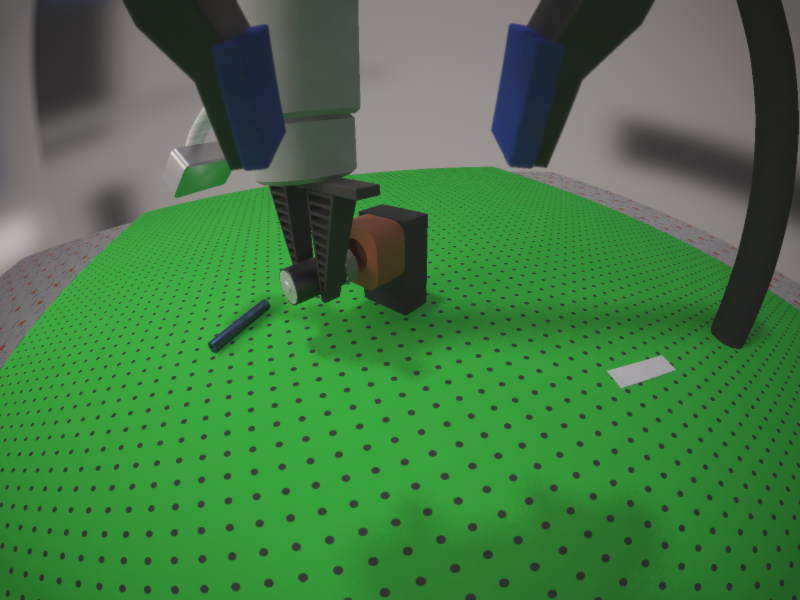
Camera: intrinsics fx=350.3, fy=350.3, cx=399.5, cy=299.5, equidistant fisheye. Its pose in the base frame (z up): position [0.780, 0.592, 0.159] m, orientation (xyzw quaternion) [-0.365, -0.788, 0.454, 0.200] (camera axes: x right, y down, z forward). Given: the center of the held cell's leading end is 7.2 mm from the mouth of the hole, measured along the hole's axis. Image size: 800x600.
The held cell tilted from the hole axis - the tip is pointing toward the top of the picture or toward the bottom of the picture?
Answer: down
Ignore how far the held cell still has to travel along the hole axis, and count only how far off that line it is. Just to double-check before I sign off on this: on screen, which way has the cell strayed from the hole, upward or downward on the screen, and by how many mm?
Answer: Downward, 4.0 mm
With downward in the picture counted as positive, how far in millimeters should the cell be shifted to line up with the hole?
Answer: -4.0 mm
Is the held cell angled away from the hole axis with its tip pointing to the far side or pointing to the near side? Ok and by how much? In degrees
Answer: near side, 4 degrees
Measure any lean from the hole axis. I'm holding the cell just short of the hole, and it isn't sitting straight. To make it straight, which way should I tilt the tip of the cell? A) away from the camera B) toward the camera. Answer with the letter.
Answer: A
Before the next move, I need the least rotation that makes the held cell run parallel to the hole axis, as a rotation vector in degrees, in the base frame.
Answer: [0, 0, 5]
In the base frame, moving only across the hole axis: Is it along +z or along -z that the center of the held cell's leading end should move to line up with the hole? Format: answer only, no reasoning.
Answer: +z
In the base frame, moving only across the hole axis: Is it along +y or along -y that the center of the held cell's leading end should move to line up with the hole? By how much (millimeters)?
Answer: -y, 0.8 mm
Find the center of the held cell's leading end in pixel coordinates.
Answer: (348, 264)
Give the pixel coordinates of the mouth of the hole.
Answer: (354, 255)
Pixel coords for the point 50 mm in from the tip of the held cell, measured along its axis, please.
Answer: (288, 287)
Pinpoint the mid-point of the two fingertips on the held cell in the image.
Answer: (319, 291)
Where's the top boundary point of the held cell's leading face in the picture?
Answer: (341, 247)
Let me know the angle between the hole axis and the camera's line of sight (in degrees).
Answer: 53 degrees
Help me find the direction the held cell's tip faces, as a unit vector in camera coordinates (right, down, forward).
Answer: [0.72, -0.36, 0.59]
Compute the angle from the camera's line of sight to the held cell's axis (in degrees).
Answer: 59 degrees
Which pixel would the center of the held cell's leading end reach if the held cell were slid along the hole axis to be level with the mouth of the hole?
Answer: (355, 260)
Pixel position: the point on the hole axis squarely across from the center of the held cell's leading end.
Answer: (346, 258)
